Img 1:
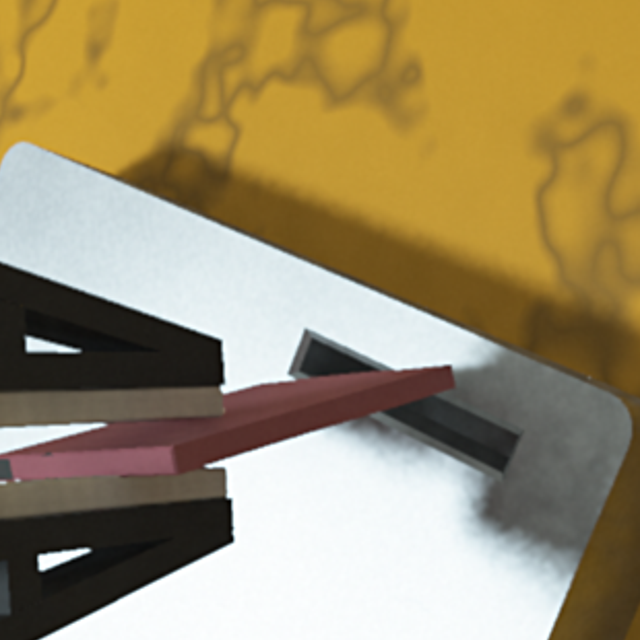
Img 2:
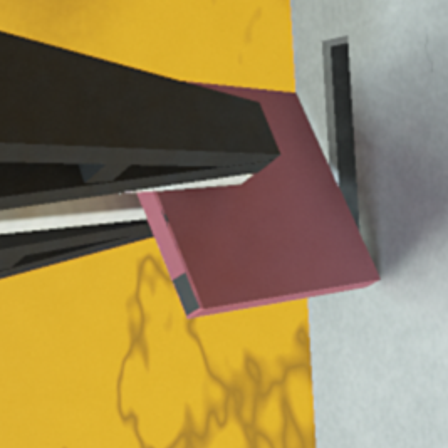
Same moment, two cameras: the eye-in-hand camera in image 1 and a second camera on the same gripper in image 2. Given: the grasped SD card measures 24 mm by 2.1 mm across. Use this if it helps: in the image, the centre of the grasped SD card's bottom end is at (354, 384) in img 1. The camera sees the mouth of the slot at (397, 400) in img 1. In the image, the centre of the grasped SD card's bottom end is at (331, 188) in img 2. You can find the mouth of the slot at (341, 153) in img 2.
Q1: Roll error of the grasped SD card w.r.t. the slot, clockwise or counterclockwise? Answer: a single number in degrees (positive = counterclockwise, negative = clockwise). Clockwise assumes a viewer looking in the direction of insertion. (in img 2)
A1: 25

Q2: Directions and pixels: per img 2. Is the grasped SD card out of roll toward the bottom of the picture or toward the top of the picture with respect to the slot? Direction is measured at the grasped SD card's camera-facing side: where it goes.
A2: Up

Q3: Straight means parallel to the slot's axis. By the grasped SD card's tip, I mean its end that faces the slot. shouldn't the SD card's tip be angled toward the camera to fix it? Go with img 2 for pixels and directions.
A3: yes

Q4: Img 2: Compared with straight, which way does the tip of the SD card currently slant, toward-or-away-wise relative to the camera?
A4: Away from the camera

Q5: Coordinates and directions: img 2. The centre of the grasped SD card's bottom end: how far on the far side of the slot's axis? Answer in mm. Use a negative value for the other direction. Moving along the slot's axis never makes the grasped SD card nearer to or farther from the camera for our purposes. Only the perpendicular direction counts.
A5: -0.3

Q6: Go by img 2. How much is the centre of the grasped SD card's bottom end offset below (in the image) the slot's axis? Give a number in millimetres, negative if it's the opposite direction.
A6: 3.9

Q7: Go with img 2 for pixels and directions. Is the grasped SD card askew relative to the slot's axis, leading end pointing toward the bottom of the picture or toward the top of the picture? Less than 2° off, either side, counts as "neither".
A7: neither
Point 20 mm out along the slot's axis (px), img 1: (257, 365)
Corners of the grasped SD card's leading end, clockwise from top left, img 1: (263, 382), (453, 363), (457, 387), (267, 403)
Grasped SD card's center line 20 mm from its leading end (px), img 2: (225, 190)
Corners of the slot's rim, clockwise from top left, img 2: (325, 46), (344, 42), (358, 264), (338, 264)
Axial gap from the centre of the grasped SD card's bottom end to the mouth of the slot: 1.9 mm
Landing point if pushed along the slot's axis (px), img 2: (344, 187)
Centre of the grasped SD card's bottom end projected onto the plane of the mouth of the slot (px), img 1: (366, 387)
